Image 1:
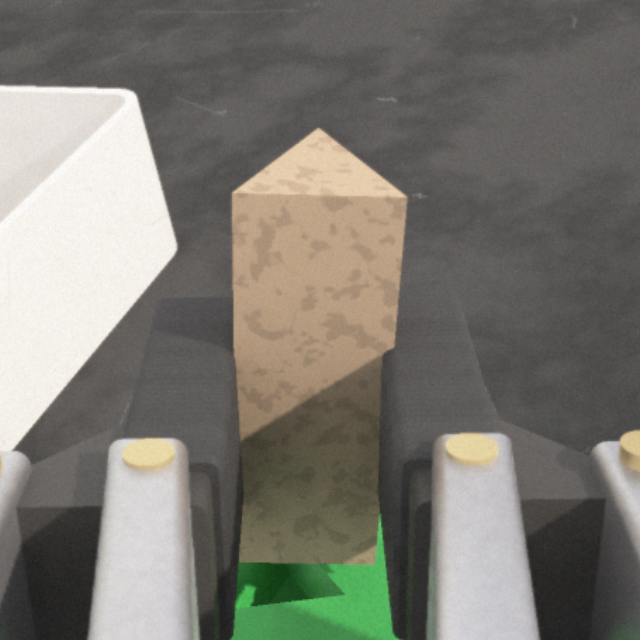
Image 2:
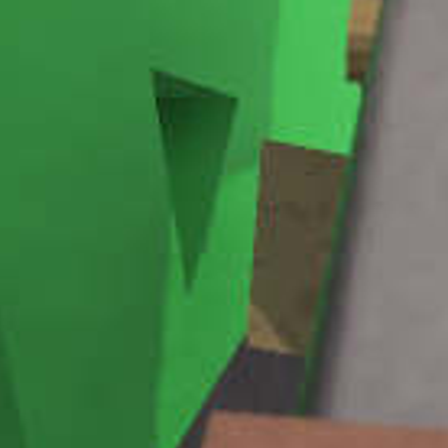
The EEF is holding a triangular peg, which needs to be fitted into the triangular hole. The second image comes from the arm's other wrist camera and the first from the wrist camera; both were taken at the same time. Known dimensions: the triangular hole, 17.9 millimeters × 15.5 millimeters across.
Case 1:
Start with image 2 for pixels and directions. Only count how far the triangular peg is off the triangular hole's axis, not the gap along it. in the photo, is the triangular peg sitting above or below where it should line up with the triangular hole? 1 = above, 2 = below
2
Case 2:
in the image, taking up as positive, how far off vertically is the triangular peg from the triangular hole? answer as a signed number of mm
-4.1 mm
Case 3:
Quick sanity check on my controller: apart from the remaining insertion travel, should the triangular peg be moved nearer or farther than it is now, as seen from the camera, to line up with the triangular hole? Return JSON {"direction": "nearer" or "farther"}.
{"direction": "nearer"}
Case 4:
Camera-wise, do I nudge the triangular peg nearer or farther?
nearer
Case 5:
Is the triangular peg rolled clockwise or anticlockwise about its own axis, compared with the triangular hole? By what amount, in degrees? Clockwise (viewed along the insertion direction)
1 degree clockwise
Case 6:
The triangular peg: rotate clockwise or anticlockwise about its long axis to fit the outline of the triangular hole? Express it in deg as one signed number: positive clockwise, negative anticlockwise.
-1
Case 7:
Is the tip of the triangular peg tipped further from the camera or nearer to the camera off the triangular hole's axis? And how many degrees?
5 degrees nearer
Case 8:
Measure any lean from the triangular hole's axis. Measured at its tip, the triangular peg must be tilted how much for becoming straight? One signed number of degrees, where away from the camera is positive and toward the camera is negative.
+5°
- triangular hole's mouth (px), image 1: (273, 572)
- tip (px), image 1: (305, 534)
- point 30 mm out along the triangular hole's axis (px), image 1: (223, 387)
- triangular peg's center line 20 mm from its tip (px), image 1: (310, 408)
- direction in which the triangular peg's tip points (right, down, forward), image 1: [-0.03, 0.80, 0.60]
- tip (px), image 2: (273, 214)
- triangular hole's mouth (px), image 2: (194, 155)
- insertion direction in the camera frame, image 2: [-0.98, -0.02, 0.18]
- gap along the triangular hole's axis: 5.0 mm
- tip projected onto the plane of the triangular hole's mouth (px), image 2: (207, 213)
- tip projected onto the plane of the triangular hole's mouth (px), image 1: (312, 562)
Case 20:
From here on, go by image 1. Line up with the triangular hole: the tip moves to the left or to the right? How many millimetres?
5.0 mm left
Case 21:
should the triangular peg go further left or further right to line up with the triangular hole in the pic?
further left
